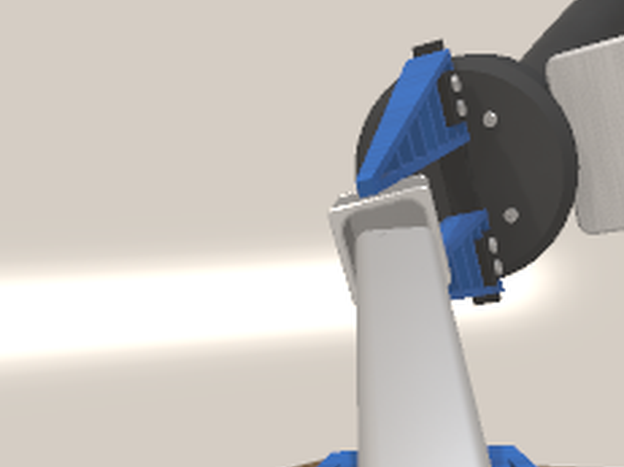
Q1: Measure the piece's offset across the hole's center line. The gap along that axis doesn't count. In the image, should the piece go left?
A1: Yes

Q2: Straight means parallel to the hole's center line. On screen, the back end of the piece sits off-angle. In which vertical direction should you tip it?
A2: Up

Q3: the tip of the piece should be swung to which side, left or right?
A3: right

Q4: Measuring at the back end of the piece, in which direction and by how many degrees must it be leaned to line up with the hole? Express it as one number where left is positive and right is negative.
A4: +4°

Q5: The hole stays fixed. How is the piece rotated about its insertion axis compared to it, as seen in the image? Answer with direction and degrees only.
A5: clockwise 11 degrees

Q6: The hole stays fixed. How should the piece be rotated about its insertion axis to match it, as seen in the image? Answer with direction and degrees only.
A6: counterclockwise 11 degrees

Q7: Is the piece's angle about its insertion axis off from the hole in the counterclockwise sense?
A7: No.
